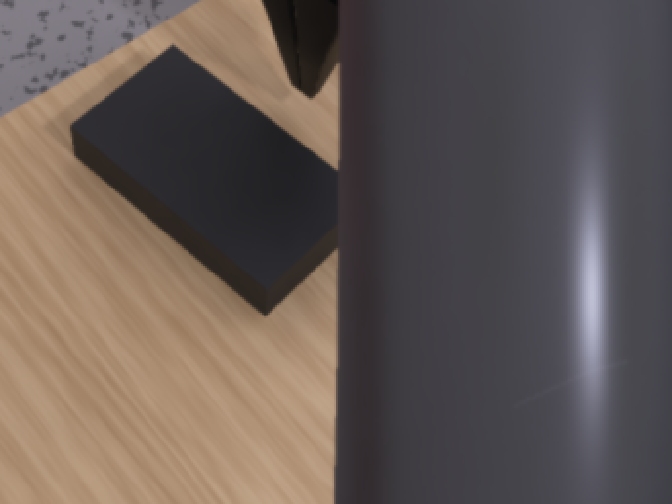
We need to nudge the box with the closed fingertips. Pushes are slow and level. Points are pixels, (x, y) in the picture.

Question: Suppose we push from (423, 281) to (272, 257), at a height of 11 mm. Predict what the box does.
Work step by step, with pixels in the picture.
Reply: In the picture, it goes mostly left.
The center of mass is at (217, 174).
The push's line passes below the center of mass.
Pushing left, below the center of mass, turns it clockwise.
Answer: It slides, and turns clockwise by about 10° (seen from above).
